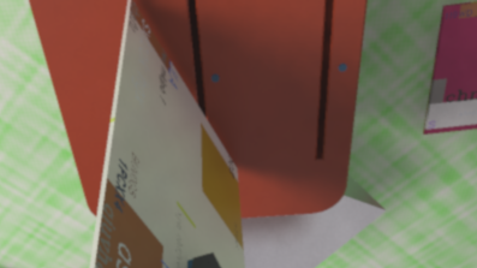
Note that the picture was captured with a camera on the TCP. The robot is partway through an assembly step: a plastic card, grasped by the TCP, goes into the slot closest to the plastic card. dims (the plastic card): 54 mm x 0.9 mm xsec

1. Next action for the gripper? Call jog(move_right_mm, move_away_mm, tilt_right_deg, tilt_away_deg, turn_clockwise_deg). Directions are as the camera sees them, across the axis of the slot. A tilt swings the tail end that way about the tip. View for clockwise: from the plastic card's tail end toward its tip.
jog(2.5, -3.1, -1, 0, 24)
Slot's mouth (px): (199, 79)
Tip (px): (188, 92)
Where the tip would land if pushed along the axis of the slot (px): (188, 90)
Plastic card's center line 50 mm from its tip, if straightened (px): (184, 227)
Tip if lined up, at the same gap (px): (199, 81)
